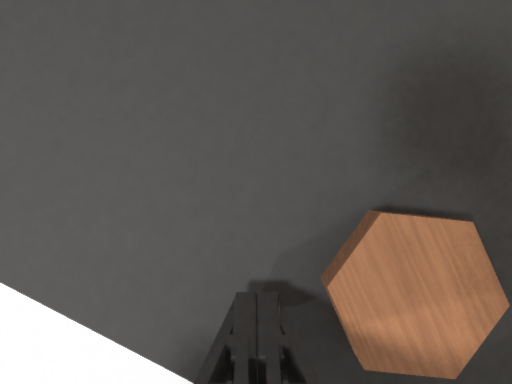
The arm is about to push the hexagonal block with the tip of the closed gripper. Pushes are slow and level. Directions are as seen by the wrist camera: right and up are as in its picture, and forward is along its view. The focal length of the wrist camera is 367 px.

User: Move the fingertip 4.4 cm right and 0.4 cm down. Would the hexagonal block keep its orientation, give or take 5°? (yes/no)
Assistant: no

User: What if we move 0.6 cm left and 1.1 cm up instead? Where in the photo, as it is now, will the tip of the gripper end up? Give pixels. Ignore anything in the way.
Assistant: (239, 275)

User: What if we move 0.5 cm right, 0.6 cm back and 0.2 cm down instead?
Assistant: (273, 320)
